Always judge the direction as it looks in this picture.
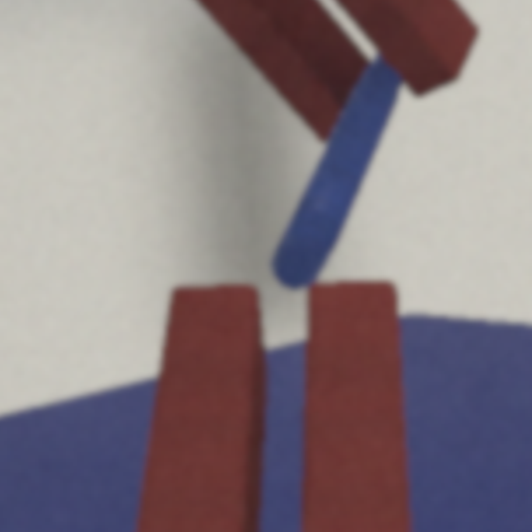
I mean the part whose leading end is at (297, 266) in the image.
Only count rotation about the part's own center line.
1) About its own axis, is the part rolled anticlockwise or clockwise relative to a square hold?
Anticlockwise
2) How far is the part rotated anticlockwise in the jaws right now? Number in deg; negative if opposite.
29
